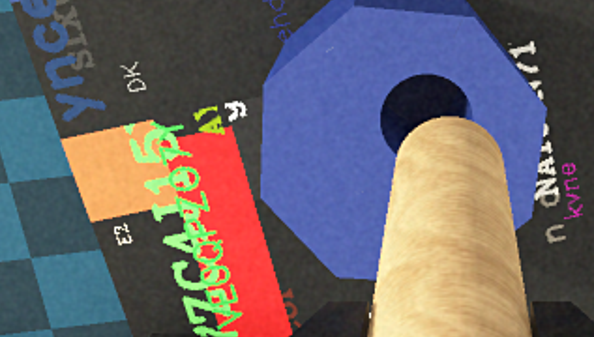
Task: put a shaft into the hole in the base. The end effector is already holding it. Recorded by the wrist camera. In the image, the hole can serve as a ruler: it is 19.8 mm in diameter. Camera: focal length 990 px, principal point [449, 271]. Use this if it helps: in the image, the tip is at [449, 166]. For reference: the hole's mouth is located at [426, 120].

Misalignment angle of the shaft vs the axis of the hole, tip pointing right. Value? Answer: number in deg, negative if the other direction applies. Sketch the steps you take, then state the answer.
Tip at [449, 166]
50 mm back along its center line: [449, 281]
If it were straight, that would be at [475, 271]
The difference has a component of 25.2 px left
At about 7.46 px/mm, that's 25.2 / 7.46 = 3.4 mm
Its tail end leans asin(3.4 / 50) = 4° that way, so its tip points right
Answer: +4
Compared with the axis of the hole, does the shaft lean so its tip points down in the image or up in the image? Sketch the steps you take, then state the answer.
Tip at [449, 166]
50 mm back along its center line: [449, 281]
If it were straight, that would be at [475, 271]
The difference has a component of 9.5 px down in the image
At about 6.9 px/mm, that's 9.5 / 6.9 = 1.4 mm
Its tail end leans asin(1.4 / 50) = 2° that way, so its tip points up in the image
Answer: up
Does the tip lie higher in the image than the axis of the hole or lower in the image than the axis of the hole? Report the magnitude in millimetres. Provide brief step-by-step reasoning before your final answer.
Tip at [449, 166], hole at [426, 120]
Gap along the axis ≈ 35.3 mm
Pushed straight in, it lands at [438, 119]
Its miss has a component of 0.7 px up in the image
Scale that way ≈ 4.61 px/mm
Offset = 0.7 / 4.61 = 0.2 mm
Answer: higher, 0.2 mm
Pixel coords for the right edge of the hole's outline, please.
[472, 119]
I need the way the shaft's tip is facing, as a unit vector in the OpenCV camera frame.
[0.00, -0.41, 0.91]
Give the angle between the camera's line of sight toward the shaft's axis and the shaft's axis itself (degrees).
18°
